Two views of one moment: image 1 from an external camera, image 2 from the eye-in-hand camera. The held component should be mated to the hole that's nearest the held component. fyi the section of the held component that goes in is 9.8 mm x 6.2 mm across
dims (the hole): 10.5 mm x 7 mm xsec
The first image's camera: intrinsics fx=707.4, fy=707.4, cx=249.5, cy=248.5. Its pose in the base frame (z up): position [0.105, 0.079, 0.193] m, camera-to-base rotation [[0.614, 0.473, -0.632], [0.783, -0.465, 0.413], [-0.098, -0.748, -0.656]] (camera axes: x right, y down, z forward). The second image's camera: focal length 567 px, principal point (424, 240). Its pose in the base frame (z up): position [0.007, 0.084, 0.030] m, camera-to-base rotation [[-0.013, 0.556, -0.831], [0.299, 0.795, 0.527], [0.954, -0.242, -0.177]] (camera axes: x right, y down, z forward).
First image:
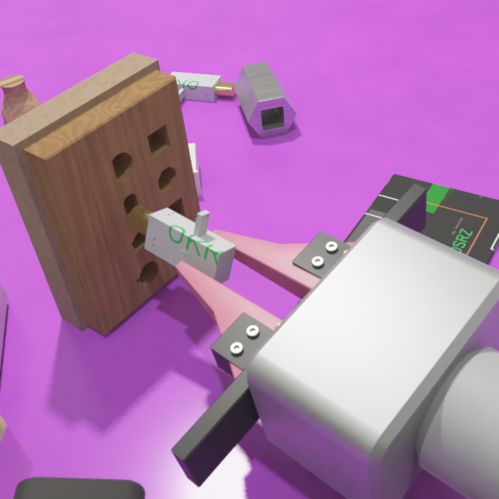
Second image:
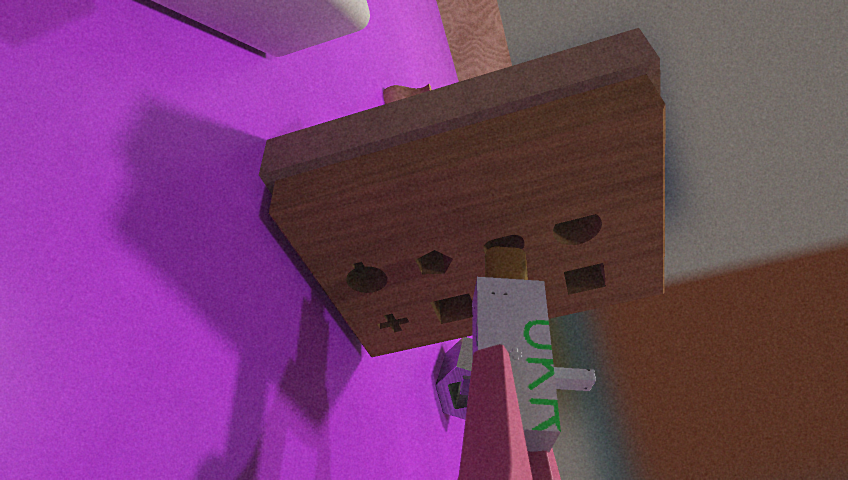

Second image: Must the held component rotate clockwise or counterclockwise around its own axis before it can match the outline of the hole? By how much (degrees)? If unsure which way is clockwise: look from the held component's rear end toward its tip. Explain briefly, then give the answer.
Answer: Across its tip, its midline runs from (485, 253) to (524, 256)
Matched to the hole, that would run from (486, 257) to (524, 252)
So it's rolled about 20° clockwise
Final answer: 20° counterclockwise
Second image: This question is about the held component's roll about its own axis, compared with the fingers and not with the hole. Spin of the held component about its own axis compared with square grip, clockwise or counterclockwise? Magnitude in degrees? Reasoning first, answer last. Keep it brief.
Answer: Across its tip, its midline runs from (485, 253) to (524, 256)
Square in the fingers, that would run from (487, 259) to (523, 250)
So it's rolled about 29° clockwise
Final answer: 29° clockwise
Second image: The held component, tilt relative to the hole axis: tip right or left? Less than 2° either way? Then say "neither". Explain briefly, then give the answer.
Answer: Tip at (505, 255)
20 mm back along its center line: (509, 325)
If it were straight, that would be at (519, 322)
The difference has a component of 10.4 px left
At about 4.6 px/mm, that's 10.4 / 4.6 = 2.3 mm
Its rear end leans asin(2.3 / 20) = 7° that way, so its tip points right
Final answer: Right
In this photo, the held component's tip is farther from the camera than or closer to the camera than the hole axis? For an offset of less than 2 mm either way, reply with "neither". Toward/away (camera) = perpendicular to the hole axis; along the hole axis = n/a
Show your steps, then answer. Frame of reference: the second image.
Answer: The second image: tip at (505, 255), hole at (503, 246)
The first image: tip at (135, 216), hole at (131, 205)
Let g be the gap along the axis, d the offset away from the second image's camera, and s the offset to the right in the second image
s ≈ -0.2 mm
In the second image it looks 2.1 mm out along the axis: 0.74 g + 0.67 d = 2.1
In the first image it looks 3.1 mm across the axis (down is positive): -0.74 d - 0.67 s = 3.1
Solving: g = 6.5 mm, d = -4.0 mm
Final answer: Closer
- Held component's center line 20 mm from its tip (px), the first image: (172, 237)
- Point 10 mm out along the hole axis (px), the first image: (148, 213)
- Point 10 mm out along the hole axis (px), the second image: (510, 276)
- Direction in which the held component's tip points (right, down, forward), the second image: [0.05, -0.75, 0.66]
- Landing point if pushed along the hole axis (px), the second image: (501, 235)
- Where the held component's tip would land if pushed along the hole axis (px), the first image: (124, 210)
